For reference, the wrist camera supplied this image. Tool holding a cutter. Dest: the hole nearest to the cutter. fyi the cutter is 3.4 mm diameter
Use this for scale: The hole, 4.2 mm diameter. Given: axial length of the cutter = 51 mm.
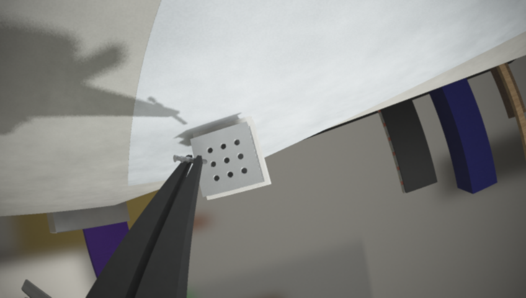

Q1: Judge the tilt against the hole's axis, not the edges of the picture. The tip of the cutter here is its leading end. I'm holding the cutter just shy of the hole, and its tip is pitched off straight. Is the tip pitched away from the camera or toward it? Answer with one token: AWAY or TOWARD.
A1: AWAY
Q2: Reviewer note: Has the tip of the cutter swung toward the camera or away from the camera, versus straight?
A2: The tip has swung 7° away from the camera.
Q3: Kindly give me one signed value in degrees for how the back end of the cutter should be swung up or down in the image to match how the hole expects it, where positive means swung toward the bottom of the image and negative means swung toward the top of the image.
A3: -2°
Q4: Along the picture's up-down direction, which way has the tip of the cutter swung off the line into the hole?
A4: Upward
